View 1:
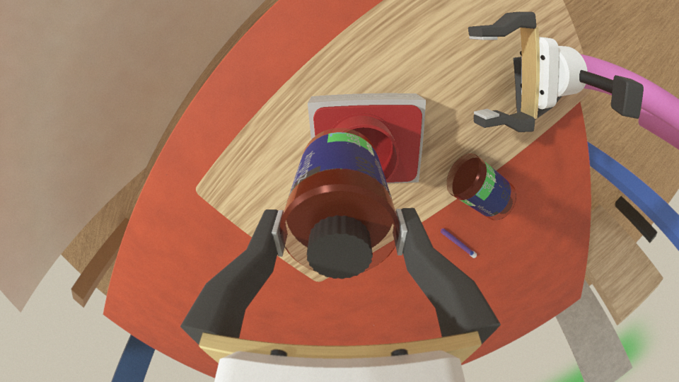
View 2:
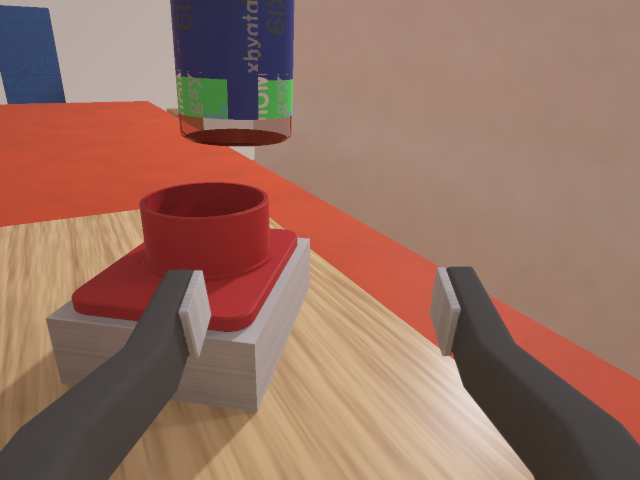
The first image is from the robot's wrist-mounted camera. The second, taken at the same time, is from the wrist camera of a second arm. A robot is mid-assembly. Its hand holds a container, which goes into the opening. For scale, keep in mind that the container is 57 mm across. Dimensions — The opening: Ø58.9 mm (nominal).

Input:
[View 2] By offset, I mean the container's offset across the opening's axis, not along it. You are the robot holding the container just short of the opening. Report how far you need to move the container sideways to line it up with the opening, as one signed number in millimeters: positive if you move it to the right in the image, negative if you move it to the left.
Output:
-17.6 mm
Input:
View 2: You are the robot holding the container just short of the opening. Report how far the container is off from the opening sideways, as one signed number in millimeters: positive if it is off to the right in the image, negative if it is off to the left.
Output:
+17.6 mm
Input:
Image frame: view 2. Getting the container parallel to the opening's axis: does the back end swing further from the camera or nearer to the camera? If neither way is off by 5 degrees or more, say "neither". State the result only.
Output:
neither
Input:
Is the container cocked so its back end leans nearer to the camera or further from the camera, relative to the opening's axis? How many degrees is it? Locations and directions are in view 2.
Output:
0 degrees
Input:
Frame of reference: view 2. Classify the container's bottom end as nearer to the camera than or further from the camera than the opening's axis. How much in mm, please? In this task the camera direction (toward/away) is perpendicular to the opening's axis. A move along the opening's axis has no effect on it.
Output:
14.2 mm further
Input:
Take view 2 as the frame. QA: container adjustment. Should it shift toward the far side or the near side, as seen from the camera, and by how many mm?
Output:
Near side, 14.2 mm
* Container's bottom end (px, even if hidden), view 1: [340, 163]
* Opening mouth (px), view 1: [363, 159]
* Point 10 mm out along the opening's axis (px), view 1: [364, 164]
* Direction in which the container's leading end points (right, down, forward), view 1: [0.00, -0.52, 0.85]
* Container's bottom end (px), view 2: [237, 136]
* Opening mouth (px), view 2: [206, 198]
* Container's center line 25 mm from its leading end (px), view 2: [235, 86]
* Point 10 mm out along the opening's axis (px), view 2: [204, 178]
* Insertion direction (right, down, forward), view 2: [-0.02, 0.93, 0.38]
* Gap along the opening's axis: 28.3 mm
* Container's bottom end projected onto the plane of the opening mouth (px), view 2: [239, 189]
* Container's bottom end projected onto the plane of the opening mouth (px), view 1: [340, 149]
